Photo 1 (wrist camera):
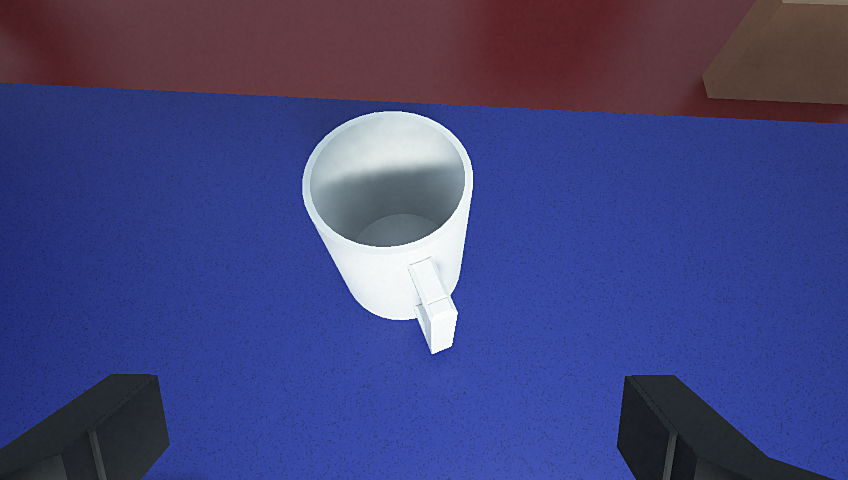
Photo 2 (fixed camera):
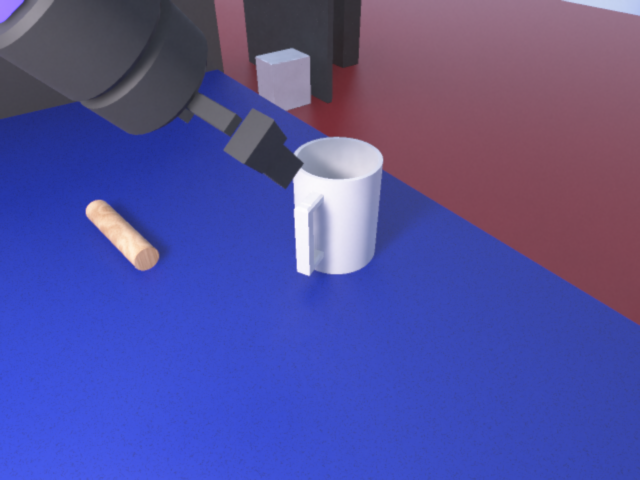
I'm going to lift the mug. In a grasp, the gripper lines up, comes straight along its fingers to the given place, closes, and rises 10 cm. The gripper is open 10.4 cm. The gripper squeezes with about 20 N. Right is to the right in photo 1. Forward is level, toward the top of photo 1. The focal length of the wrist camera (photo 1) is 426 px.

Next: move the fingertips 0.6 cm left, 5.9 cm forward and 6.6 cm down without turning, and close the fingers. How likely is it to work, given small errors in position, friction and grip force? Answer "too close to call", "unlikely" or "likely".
too close to call
